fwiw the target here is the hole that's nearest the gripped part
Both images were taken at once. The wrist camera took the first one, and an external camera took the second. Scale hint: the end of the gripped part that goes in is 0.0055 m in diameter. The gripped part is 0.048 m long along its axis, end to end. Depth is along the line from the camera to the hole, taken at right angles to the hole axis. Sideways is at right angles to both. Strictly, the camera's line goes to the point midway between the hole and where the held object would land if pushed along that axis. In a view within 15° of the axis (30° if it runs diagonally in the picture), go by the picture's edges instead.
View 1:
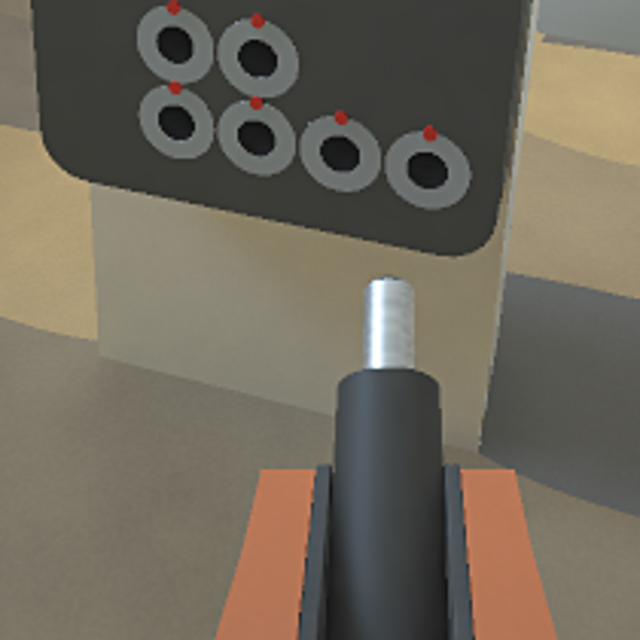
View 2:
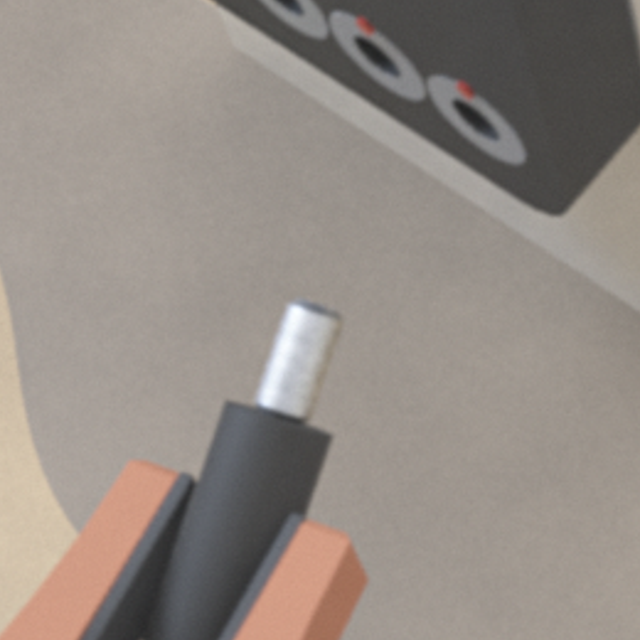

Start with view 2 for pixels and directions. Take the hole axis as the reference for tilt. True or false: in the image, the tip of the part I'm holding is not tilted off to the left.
False

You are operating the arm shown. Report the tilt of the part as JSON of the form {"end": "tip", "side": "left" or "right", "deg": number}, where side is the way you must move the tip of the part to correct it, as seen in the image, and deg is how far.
{"end": "tip", "side": "right", "deg": 23}

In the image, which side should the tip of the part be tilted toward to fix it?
Right

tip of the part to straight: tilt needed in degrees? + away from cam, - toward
+15°
